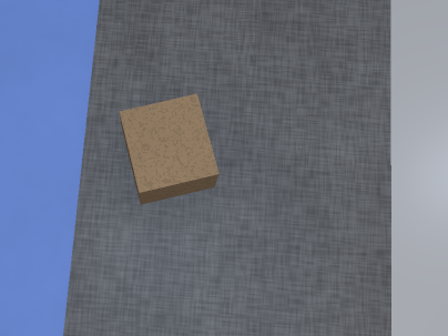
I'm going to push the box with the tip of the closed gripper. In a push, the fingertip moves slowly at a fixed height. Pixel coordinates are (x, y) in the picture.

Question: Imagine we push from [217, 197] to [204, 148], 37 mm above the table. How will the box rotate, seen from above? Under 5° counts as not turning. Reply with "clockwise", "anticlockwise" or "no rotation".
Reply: anticlockwise
